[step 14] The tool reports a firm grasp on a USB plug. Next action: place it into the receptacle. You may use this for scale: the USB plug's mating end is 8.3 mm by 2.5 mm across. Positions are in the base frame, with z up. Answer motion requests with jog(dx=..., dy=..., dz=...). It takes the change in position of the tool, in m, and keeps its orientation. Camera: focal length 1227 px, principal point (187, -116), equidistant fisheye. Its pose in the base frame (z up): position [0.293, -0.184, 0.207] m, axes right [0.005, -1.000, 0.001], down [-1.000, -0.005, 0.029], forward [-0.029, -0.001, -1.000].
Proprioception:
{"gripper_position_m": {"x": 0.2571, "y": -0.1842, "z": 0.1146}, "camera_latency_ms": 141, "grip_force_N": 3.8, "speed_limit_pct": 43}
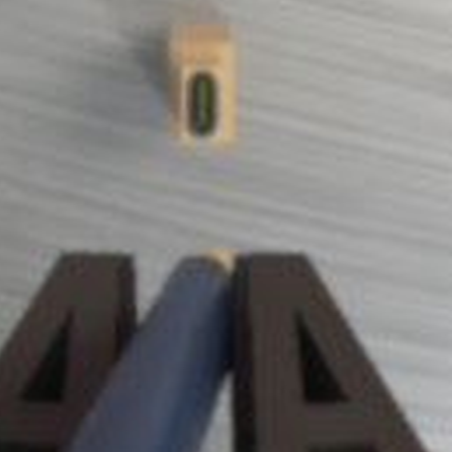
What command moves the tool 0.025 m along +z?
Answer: jog(dx=0.0000, dy=0.0000, dz=0.0250)
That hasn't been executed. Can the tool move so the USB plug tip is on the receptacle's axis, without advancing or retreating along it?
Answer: jog(dx=0.0002, dy=0.0000, dz=0.0000)
